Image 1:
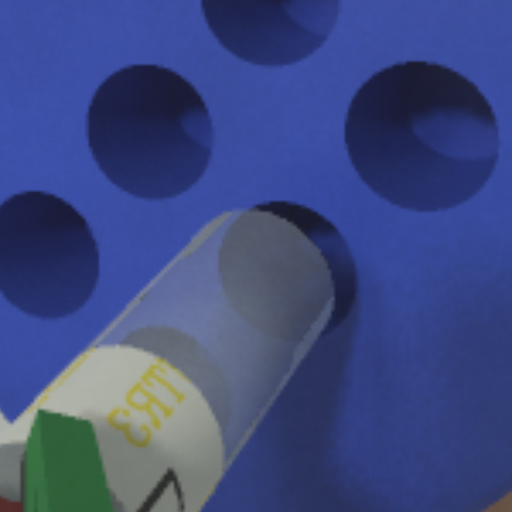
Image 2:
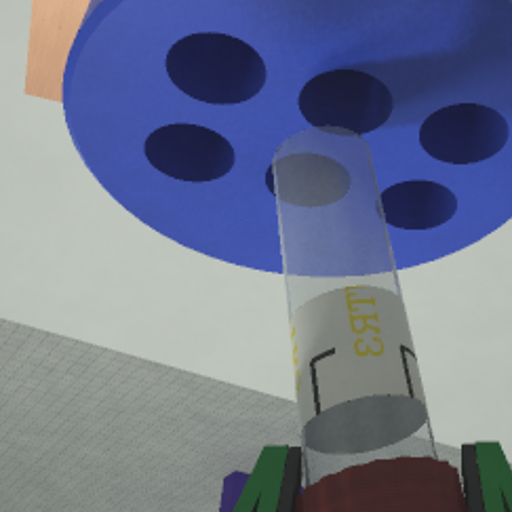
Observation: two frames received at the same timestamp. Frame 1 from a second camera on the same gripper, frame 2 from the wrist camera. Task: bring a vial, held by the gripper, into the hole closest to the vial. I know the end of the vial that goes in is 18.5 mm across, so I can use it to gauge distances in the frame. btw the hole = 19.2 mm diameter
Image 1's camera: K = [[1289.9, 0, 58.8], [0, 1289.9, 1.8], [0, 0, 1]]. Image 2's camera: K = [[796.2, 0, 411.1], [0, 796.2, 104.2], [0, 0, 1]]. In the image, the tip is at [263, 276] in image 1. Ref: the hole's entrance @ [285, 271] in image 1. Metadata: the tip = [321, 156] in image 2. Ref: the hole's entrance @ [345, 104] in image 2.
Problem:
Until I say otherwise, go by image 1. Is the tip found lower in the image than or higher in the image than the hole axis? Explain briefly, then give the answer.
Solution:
Tip at [263, 276], hole at [285, 271]
Gap along the axis ≈ 14.2 mm
Pushed straight in, it lands at [297, 245]
Its miss has a component of 28.0 px toward the top of the picture
Scale that way ≈ 7.29 px/mm
Offset = 28.0 / 7.29 = 3.8 mm
Answer: higher

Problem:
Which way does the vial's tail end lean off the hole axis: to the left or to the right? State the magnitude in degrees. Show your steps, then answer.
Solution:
Tip at [263, 276]
30 mm back along its center line: [159, 403]
If it were straight, that would be at [170, 360]
The difference has a component of 13.0 px to the left
At about 9.16 px/mm, that's 13.0 / 9.16 = 1.4 mm
Its tail end leans asin(1.4 / 30) = 3° that way, so its tip points to the right
Answer: left, 3 degrees

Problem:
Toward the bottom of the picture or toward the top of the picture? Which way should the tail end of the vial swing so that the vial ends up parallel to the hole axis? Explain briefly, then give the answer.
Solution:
Tip at [263, 276]
30 mm back along its center line: [159, 403]
If it were straight, that would be at [170, 360]
The difference has a component of 47.7 px toward the bottom of the picture
At about 9.31 px/mm, that's 47.7 / 9.31 = 5.1 mm
Its tail end leans asin(5.1 / 30) = 10° that way, so its tip points toward the top of the picture
Answer: up

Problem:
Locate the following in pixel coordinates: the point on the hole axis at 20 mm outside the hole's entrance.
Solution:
[235, 319]

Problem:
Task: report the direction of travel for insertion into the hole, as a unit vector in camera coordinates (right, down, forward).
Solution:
[0.46, -0.10, 0.88]

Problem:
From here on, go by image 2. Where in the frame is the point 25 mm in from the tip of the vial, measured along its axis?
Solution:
[339, 266]

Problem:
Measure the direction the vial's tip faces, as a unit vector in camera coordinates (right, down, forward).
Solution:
[-0.20, -0.69, 0.69]

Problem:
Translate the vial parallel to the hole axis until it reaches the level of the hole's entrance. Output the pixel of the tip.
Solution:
[325, 103]

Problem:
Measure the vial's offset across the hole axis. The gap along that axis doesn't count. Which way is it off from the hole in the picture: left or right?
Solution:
Left
